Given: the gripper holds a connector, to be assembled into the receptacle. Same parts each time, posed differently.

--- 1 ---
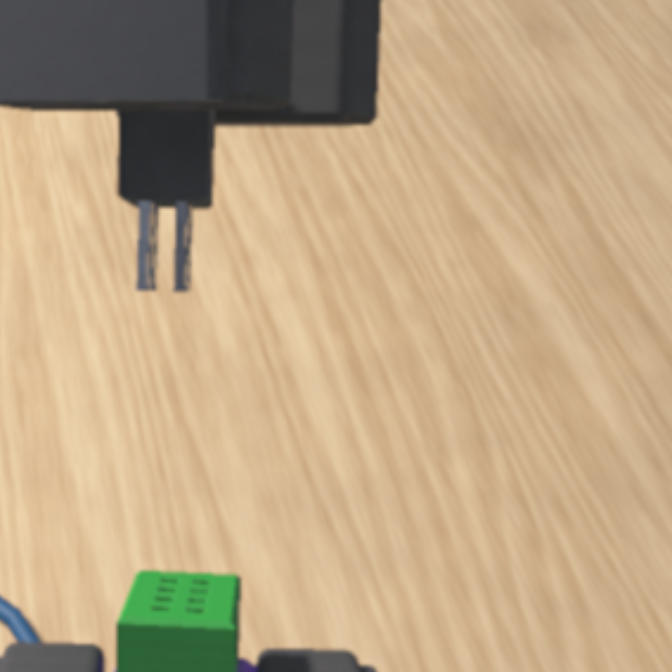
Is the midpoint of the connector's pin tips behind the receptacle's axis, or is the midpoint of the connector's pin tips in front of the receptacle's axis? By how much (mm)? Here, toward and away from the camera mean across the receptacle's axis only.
3.1 mm in front

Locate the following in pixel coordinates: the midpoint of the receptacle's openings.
x=182, y=594

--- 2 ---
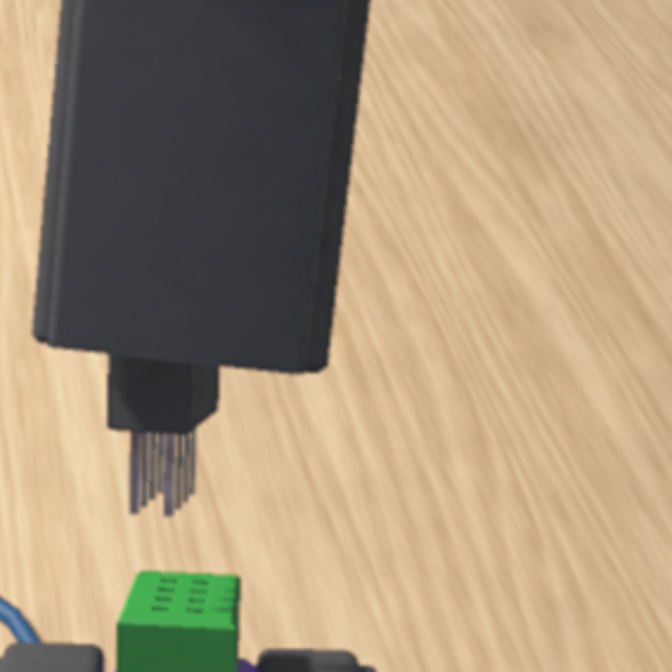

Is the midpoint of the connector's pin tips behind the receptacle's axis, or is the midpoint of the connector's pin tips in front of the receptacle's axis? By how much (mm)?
1.1 mm in front

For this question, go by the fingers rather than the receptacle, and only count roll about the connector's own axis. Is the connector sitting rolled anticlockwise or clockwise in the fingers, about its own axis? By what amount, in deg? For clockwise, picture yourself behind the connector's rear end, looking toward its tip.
8° clockwise

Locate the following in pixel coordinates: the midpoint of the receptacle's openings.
x=182, y=594

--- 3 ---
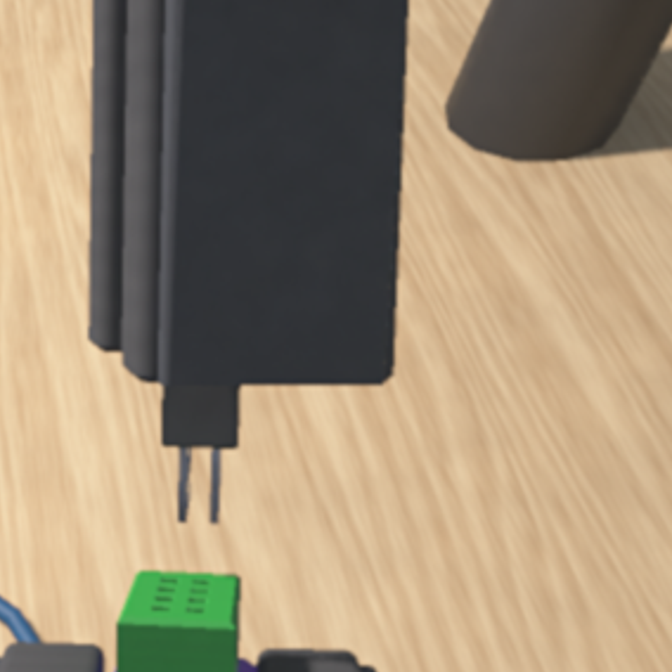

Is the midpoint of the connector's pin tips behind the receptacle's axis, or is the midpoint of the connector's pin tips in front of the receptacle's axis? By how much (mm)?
9.0 mm behind

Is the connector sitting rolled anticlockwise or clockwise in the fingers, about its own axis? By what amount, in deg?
13° clockwise

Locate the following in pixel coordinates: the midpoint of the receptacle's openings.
x=182, y=594

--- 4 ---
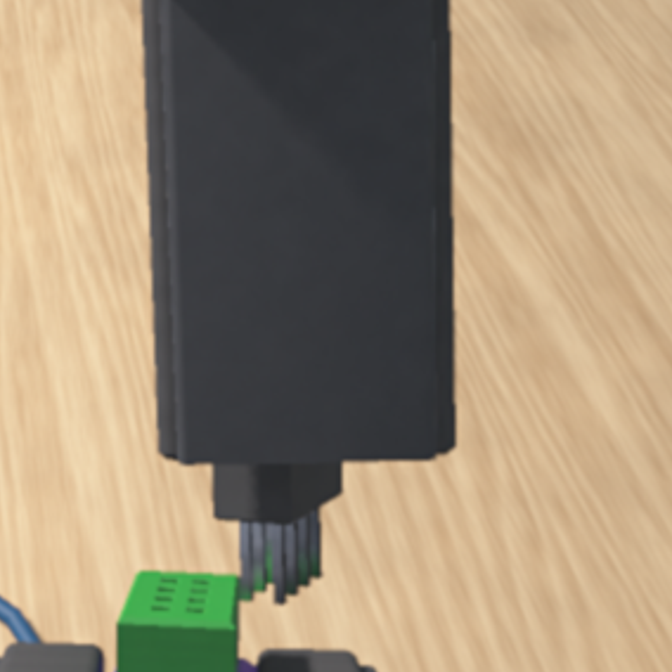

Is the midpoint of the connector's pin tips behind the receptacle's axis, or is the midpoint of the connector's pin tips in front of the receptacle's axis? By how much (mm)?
0.4 mm in front

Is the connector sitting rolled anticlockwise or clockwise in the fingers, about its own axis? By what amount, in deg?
21° clockwise

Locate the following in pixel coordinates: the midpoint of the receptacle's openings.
x=182, y=594
